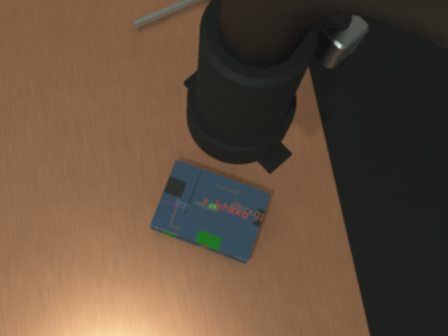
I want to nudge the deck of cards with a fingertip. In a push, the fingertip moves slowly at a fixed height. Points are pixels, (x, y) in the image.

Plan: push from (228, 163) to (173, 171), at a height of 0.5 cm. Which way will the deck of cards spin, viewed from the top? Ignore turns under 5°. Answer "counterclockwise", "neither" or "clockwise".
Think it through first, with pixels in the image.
In the image, it goes mostly left.
The center of mass is at (210, 211).
The push's line passes above the center of mass.
Pushing left, above the center of mass, turns it counterclockwise.
Answer: counterclockwise
